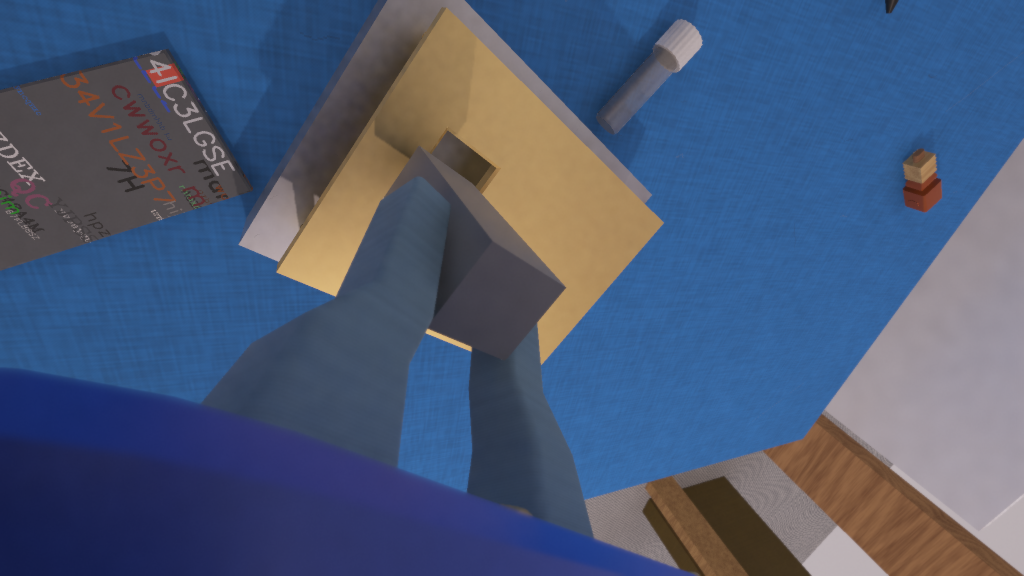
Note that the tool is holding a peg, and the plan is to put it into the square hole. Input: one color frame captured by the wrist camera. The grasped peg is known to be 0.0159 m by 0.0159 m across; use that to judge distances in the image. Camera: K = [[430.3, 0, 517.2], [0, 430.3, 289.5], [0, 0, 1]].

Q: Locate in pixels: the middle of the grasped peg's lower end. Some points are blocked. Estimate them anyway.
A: (427, 192)
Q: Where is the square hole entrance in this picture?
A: (455, 177)
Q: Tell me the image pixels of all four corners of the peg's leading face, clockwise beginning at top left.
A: (418, 145), (472, 183), (435, 233), (380, 201)
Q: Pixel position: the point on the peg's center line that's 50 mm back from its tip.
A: (497, 303)
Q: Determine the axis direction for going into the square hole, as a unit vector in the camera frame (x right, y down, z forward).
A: [-0.37, -0.51, 0.77]
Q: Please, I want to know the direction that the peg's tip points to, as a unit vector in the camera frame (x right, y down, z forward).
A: [-0.37, -0.51, 0.77]
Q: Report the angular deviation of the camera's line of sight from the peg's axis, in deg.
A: 22°
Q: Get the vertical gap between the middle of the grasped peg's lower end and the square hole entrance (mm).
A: 11 mm
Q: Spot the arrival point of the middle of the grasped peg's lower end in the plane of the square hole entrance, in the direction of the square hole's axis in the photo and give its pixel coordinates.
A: (419, 178)
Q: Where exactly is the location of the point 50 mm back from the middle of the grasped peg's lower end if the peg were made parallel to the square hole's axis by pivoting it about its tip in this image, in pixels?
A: (497, 303)
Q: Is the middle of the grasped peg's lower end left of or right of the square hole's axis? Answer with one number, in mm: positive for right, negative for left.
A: -10
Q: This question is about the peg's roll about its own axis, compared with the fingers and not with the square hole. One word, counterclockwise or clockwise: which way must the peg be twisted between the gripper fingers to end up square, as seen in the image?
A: clockwise
